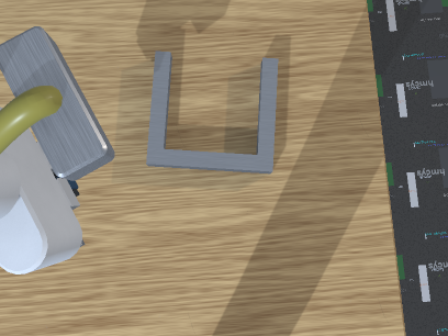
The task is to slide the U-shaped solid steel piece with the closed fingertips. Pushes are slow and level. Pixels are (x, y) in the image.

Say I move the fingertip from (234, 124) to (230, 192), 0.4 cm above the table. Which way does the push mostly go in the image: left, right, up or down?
down

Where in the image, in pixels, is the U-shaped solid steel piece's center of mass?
(212, 126)

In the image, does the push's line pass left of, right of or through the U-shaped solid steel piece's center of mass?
Right of it

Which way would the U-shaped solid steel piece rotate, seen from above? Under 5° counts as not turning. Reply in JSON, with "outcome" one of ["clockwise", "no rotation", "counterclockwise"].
{"outcome": "clockwise"}
